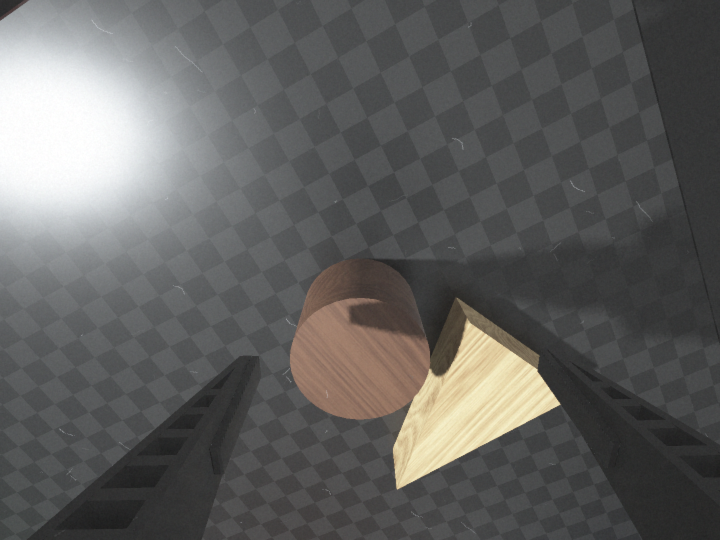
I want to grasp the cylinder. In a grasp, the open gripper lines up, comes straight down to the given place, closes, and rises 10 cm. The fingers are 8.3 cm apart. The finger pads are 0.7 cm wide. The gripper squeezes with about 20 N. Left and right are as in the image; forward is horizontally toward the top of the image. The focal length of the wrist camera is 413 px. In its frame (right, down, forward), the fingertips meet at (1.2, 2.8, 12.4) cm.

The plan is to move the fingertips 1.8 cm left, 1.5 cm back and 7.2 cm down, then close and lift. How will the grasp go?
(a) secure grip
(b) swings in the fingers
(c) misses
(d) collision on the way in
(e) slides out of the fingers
a

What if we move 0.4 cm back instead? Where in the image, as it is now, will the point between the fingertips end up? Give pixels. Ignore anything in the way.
(398, 375)

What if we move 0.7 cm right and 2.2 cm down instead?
(414, 328)

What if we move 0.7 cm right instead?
(421, 363)

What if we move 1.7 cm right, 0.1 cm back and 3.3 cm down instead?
(437, 315)
